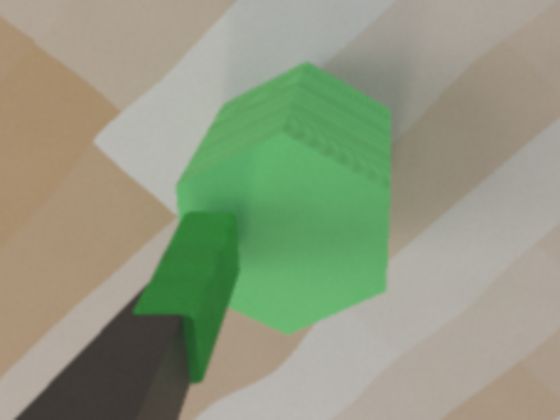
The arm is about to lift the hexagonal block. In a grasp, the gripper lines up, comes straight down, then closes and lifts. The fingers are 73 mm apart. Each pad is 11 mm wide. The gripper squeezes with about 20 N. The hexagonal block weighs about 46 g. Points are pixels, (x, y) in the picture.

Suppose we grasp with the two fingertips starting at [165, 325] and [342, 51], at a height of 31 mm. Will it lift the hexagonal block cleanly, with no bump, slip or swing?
Yes
